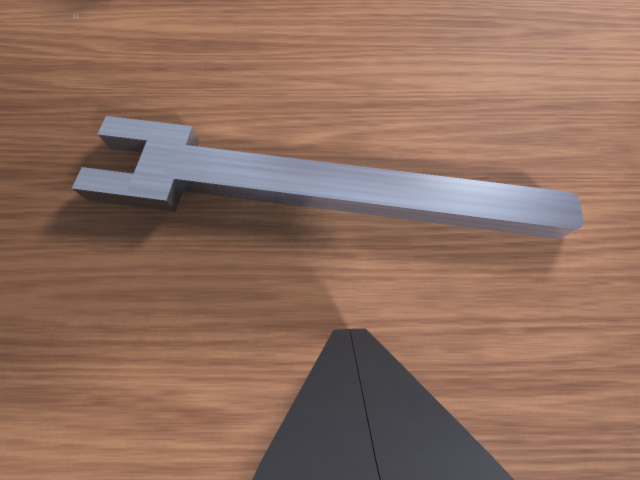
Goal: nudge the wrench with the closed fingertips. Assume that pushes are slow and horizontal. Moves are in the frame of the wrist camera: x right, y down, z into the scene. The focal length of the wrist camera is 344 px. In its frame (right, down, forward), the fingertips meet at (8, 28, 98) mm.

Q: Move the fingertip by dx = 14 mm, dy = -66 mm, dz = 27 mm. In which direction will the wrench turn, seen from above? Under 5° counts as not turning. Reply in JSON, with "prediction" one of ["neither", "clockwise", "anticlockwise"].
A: {"prediction": "anticlockwise"}

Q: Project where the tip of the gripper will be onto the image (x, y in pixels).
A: (382, 133)

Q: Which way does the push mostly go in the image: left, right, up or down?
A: up

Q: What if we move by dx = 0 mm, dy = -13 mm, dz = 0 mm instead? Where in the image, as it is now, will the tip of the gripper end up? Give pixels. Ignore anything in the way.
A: (348, 291)
